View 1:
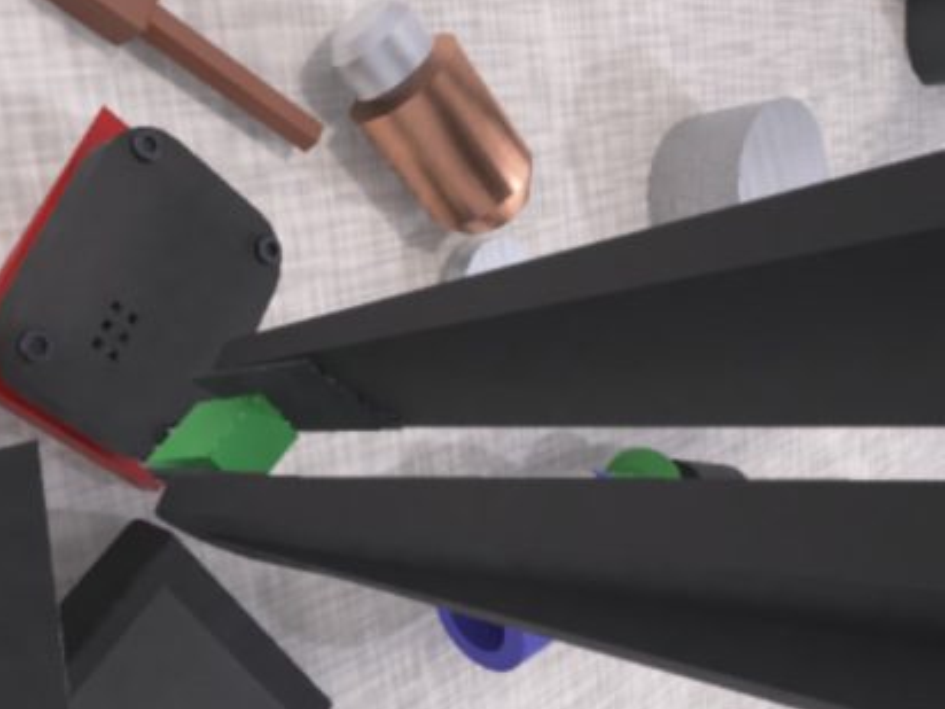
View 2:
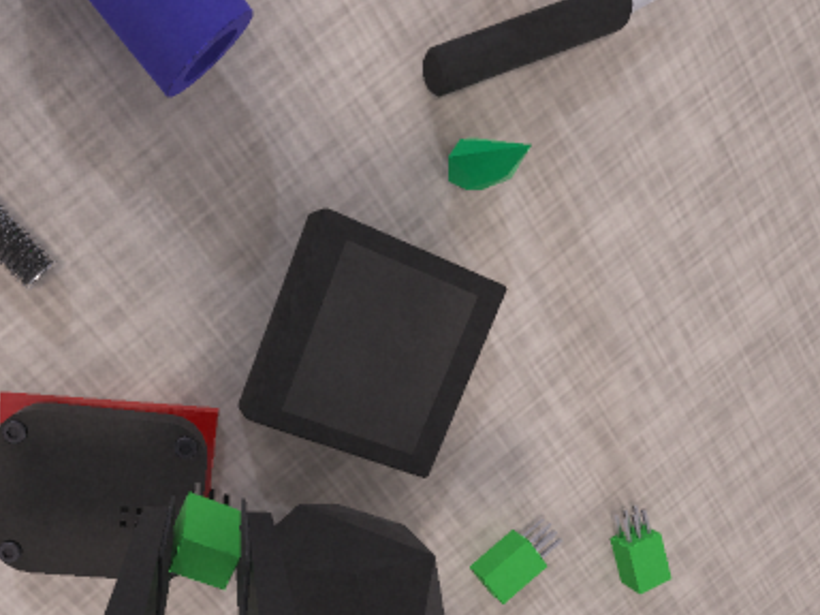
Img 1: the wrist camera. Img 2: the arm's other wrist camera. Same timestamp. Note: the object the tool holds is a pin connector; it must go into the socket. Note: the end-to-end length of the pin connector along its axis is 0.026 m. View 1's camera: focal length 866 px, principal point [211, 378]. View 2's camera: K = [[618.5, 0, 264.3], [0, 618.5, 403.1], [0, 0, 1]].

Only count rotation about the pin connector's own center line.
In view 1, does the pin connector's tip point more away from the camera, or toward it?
Away

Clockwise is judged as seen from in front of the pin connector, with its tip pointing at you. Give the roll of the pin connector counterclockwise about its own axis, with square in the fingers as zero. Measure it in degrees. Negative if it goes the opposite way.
19
